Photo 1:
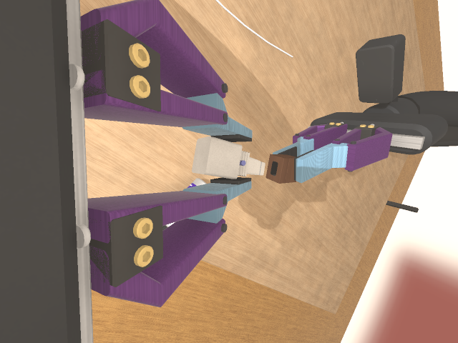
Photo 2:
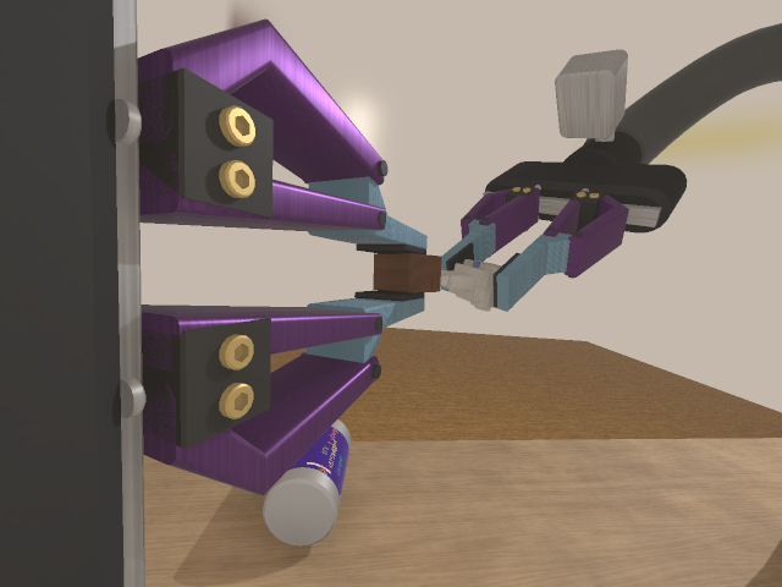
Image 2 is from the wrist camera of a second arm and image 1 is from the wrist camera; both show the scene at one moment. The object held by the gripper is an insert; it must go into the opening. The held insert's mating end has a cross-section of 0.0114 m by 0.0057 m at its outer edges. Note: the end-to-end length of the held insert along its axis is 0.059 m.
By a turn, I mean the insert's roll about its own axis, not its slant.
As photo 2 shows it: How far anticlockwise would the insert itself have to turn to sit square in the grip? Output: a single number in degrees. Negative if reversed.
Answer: 0
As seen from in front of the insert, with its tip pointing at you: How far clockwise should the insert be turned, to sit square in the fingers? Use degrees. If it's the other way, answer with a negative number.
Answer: 0
